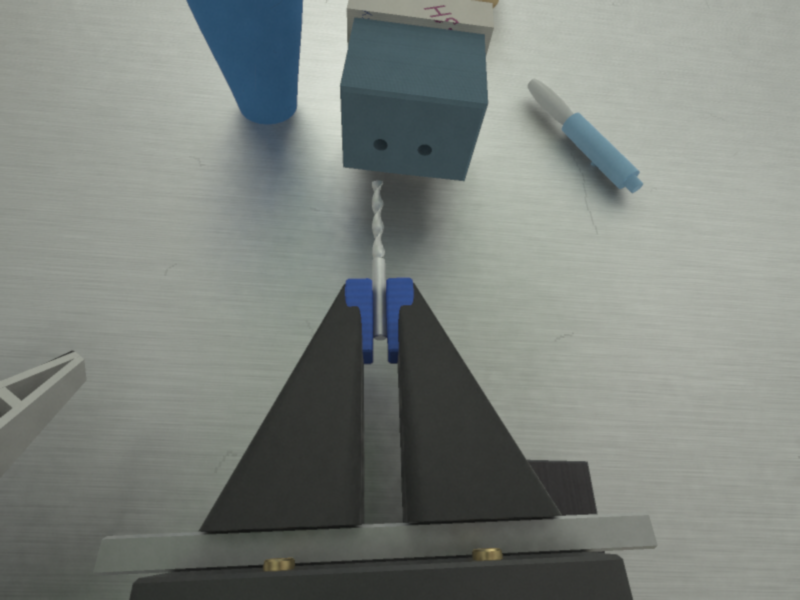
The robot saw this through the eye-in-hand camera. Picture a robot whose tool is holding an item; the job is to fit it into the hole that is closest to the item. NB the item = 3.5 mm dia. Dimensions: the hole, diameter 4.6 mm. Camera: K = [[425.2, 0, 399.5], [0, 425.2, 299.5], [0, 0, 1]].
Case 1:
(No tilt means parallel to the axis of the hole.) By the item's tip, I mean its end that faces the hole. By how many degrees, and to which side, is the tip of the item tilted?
6° to the left
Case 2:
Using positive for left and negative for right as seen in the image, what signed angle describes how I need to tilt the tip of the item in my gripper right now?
-6°
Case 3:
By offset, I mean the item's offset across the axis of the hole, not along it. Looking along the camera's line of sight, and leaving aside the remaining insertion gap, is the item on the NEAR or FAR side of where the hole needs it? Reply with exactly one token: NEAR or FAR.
FAR
